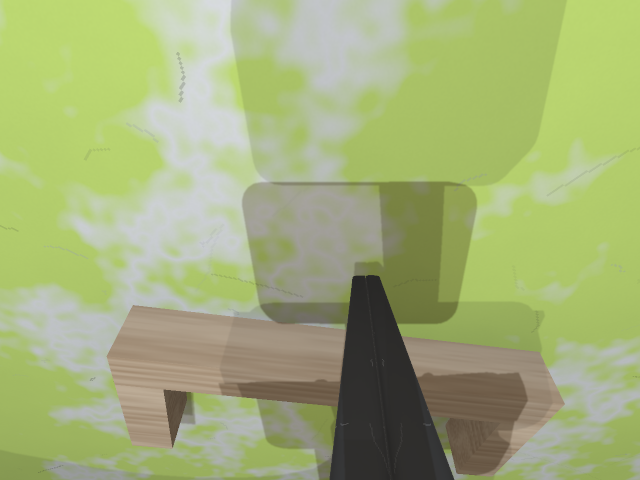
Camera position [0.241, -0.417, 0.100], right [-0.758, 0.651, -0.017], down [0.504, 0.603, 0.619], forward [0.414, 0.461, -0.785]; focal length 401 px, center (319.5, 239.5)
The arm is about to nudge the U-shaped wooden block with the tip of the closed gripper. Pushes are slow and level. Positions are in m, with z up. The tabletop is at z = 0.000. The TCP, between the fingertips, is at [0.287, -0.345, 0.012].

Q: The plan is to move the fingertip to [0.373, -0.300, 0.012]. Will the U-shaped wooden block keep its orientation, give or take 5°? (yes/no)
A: no

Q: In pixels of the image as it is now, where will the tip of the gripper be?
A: [270, 427]

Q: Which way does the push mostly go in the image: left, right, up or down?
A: down

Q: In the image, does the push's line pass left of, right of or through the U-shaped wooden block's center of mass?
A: Left of it

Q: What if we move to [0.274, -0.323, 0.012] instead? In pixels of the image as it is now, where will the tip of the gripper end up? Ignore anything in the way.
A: [440, 301]
